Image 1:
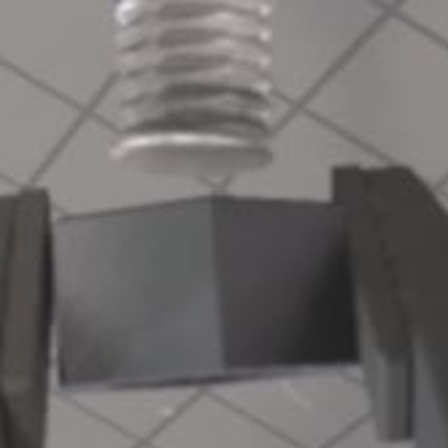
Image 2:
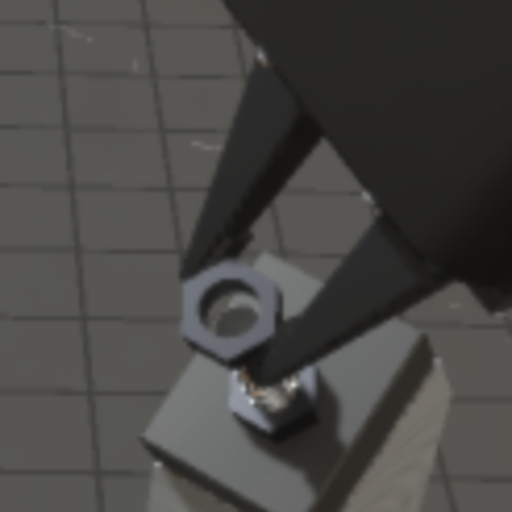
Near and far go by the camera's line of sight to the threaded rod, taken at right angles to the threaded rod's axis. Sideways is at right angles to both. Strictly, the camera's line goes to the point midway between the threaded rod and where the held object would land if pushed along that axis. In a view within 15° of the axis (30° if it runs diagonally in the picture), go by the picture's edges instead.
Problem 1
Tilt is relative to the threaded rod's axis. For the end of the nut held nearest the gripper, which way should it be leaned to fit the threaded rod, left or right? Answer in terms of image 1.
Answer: left
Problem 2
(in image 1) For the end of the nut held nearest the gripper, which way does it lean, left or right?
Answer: right
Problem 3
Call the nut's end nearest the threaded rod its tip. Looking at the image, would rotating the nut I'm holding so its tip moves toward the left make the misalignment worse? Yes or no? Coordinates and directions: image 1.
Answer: Yes
